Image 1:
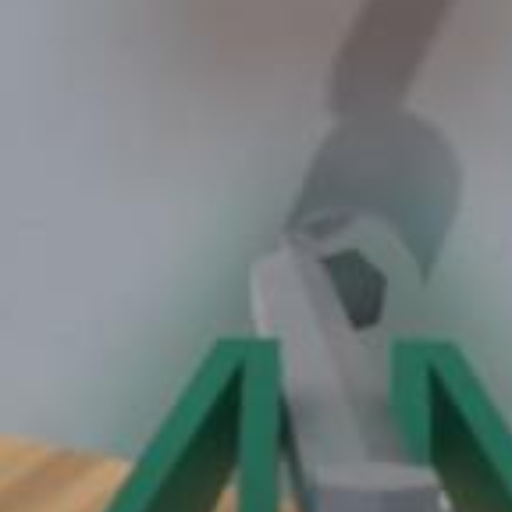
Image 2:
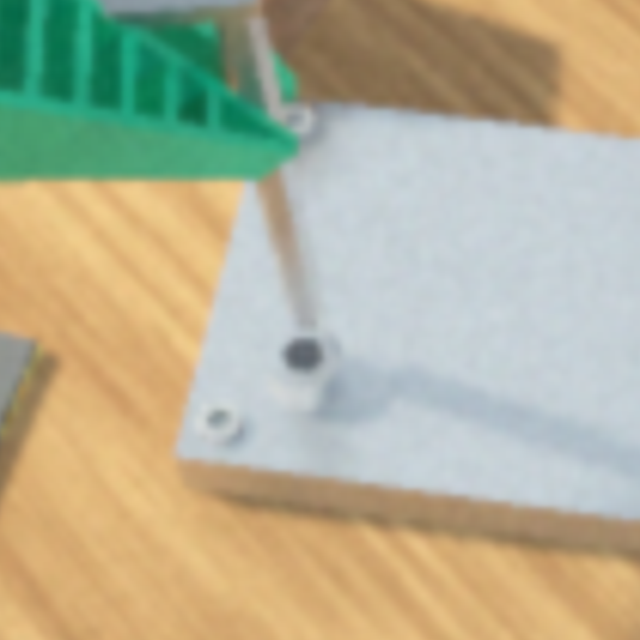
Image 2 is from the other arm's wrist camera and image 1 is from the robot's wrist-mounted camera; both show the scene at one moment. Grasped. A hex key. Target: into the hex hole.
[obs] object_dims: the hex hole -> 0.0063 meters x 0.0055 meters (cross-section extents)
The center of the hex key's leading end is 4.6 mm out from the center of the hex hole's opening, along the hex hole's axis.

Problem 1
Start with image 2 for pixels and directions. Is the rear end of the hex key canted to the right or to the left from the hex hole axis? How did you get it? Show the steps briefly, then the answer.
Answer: Tip at [307, 314]
50 mm back along its center line: [260, 115]
If it were straight, that would be at [273, 91]
The difference has a component of 15.8 px to the left
At about 8.61 px/mm, that's 15.8 / 8.61 = 1.8 mm
Its rear end leans asin(1.8 / 50) = 2° that way, so its tip points to the right
Answer: left
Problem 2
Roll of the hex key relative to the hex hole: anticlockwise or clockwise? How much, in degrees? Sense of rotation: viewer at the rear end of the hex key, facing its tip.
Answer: 12 degrees anticlockwise
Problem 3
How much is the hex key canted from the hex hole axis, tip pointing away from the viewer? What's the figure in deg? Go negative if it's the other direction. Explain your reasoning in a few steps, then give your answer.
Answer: Tip at [307, 314]
50 mm back along its center line: [260, 115]
If it were straight, that would be at [273, 91]
The difference has a component of 21.2 px toward the viewer
At about 6.8 px/mm, that's 21.2 / 6.8 = 3.1 mm
Its rear end leans asin(3.1 / 50) = 4° that way, so its tip points away from the viewer
Answer: 4
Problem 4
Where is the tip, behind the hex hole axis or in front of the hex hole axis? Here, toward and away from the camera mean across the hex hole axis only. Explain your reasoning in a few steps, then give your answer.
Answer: Tip at [307, 314], hex hole at [303, 354]
Gap along the axis ≈ 4.6 mm
Pushed straight in, it lands at [310, 331]
Its miss has a component of 22.2 px away from the viewer
Scale that way ≈ 6.06 px/mm
Offset = 22.2 / 6.06 = 3.7 mm
Answer: behind
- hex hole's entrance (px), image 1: [344, 292]
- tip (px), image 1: [287, 284]
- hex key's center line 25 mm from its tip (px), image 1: [307, 344]
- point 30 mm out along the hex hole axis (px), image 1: [345, 351]
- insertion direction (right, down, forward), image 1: [0.03, 0.02, 1.00]
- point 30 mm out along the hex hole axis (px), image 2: [283, 235]
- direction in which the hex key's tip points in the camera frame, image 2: [0.05, 0.42, 0.91]
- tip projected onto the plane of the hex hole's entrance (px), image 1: [288, 277]
